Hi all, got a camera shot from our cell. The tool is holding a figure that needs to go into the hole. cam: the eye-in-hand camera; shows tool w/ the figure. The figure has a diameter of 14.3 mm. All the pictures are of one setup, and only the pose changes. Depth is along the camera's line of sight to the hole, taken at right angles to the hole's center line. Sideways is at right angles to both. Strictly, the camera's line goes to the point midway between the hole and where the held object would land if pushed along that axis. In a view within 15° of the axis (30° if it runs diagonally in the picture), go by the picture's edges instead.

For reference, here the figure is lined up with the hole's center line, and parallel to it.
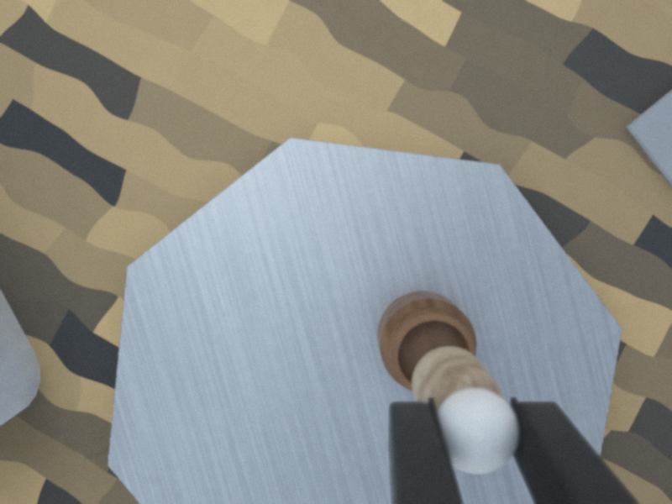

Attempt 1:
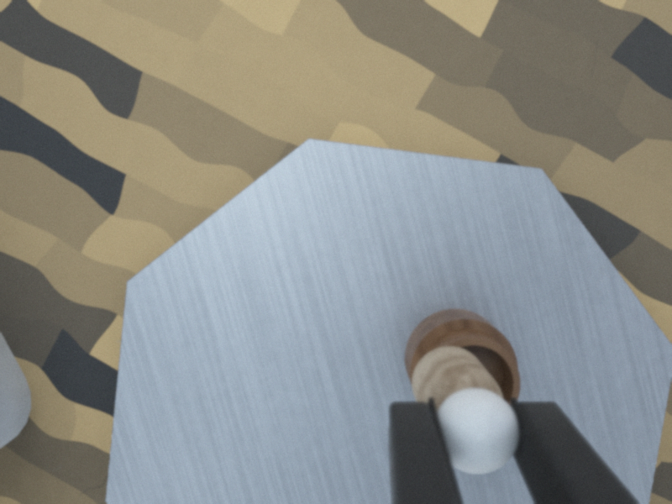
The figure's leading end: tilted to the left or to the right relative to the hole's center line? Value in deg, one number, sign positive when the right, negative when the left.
0.0
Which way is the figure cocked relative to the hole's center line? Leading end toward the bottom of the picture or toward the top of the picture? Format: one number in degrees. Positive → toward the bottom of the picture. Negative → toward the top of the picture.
0.0
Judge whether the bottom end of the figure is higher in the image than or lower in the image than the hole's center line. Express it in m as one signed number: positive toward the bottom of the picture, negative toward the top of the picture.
-0.001
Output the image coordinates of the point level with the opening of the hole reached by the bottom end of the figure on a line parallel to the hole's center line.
[446, 377]

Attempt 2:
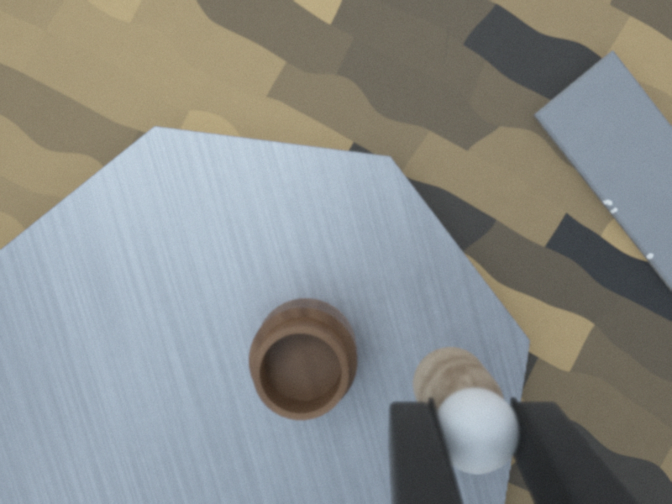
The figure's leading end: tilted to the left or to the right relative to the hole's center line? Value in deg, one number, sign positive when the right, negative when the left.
0.3
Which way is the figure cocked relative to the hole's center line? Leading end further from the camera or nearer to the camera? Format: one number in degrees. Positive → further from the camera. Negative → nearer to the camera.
0.3
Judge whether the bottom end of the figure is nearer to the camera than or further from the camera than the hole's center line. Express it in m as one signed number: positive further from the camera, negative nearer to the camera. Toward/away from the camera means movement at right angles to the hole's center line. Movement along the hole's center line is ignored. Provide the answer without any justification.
0.007
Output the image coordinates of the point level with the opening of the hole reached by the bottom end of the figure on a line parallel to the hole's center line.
[448, 380]

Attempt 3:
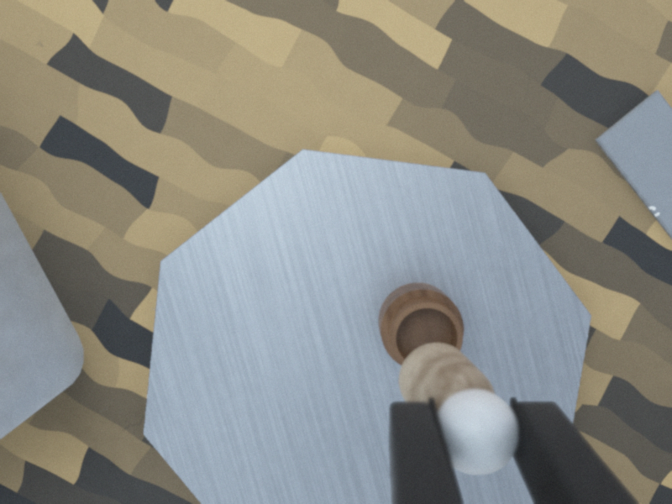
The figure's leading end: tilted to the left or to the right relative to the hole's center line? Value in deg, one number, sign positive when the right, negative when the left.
-5.8
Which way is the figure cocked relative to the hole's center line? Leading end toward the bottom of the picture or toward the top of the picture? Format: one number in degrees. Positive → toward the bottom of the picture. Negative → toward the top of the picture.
-1.4
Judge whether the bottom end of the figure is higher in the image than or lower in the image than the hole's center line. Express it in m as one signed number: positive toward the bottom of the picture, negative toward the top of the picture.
-0.003
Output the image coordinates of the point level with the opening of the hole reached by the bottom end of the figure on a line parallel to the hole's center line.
[409, 326]

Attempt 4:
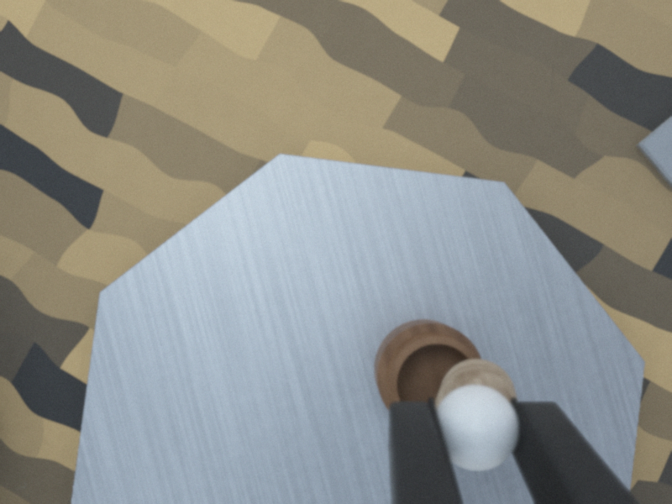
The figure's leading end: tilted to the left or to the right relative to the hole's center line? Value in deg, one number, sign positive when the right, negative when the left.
11.9
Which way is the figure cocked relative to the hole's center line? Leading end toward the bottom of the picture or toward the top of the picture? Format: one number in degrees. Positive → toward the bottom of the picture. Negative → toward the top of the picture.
-0.6
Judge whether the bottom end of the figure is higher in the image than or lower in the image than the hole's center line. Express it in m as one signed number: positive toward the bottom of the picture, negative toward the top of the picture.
0.002
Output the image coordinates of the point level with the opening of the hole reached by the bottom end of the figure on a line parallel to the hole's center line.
[474, 392]
